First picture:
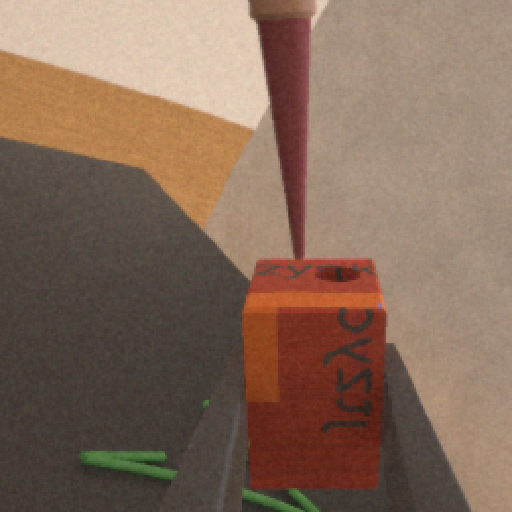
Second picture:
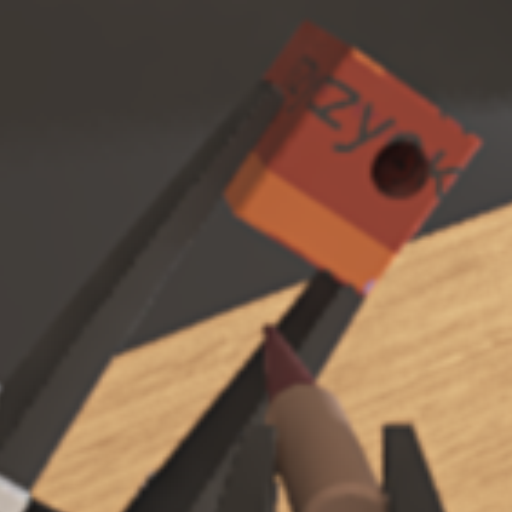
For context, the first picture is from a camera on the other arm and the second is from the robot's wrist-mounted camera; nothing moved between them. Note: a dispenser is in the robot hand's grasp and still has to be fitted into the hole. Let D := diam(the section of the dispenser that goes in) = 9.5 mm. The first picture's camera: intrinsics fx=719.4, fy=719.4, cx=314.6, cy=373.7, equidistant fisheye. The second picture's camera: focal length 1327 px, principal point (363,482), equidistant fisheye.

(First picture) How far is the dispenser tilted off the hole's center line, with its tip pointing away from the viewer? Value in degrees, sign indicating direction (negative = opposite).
-1

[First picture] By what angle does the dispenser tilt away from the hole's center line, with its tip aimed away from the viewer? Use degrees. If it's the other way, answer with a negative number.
-1

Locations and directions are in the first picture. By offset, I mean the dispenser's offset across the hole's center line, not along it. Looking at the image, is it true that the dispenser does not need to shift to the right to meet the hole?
No

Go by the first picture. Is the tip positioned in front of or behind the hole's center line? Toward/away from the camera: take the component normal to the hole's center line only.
in front

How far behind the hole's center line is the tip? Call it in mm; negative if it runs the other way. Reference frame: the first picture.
-34.9
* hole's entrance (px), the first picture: (337,273)
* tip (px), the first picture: (299,257)
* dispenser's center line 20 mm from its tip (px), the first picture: (292,151)
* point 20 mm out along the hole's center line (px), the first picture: (338,191)
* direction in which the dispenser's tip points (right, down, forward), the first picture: [0.06, 0.90, 0.43]
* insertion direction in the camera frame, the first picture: [0.00, 0.90, 0.44]
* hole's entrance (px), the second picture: (400,170)
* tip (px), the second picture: (267,328)
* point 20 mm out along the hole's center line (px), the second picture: (430,197)
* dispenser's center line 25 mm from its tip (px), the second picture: (286,376)
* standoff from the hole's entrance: 14.8 mm
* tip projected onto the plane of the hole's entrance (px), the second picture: (254,301)
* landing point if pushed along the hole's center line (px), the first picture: (300,330)
